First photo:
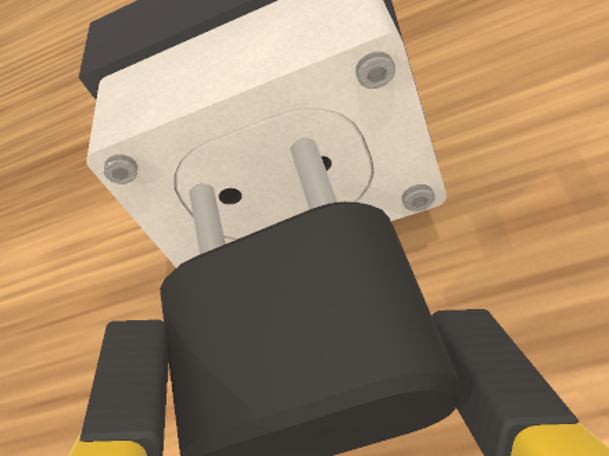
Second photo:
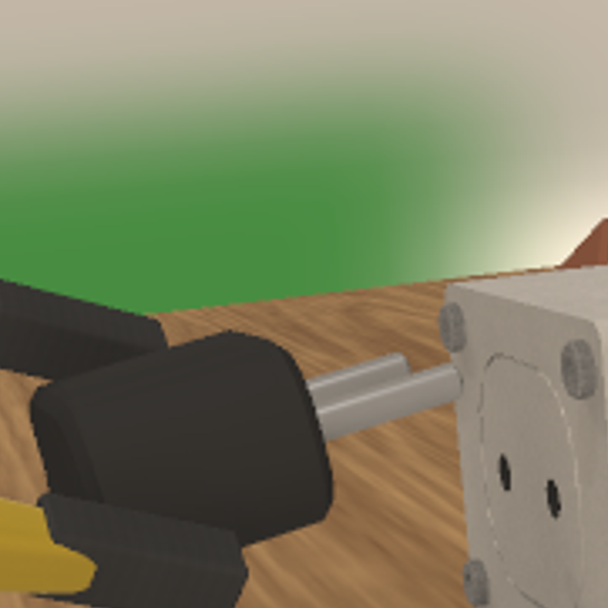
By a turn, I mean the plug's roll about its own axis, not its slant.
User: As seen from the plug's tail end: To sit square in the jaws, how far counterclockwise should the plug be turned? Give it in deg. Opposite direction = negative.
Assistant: -26
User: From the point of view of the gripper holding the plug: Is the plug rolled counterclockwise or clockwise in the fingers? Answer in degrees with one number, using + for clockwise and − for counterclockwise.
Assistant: -26
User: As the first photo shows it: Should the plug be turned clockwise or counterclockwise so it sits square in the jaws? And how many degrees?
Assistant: clockwise, 26 degrees
